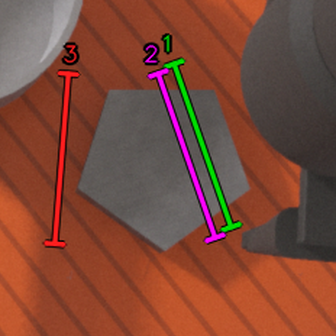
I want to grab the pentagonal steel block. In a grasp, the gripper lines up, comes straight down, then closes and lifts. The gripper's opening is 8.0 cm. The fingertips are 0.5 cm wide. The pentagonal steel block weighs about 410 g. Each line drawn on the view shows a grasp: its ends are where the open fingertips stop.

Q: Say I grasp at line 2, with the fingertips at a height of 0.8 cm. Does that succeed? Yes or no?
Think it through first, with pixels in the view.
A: Open fingertips: (158, 73) and (215, 237)
Way in: clear.
The fingers overlap it by 0.5 cm from their tips.
Width at the pads: 6.2 cm
Once gripped, the pads press on it about 20° from head-on.
Weight: about 410 g
Center of mass: (160, 163), 1.2 cm horizontally from the middle of where it's gripped
The pads can hold that.
Answer: Yes
